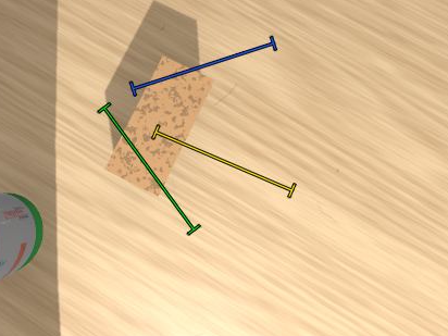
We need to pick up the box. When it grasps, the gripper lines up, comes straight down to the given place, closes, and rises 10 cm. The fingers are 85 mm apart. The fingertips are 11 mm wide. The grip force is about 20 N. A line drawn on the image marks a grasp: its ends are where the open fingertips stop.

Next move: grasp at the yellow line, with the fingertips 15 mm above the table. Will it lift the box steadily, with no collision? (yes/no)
no
